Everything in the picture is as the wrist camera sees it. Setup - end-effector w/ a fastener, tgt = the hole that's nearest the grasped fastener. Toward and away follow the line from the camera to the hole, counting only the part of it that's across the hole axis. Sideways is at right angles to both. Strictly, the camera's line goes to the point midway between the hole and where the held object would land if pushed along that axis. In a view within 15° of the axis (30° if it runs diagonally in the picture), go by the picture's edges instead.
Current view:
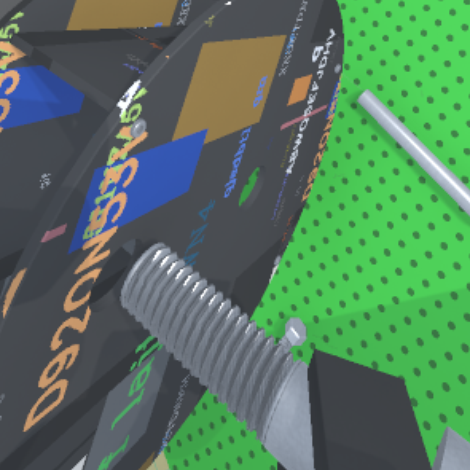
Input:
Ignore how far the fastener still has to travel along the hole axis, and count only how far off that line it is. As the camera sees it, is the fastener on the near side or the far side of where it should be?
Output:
the far side
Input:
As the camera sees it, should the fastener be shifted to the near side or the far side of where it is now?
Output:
the near side
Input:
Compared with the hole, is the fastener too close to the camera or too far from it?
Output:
Too far
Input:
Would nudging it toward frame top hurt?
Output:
Yes
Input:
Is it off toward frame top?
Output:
Yes
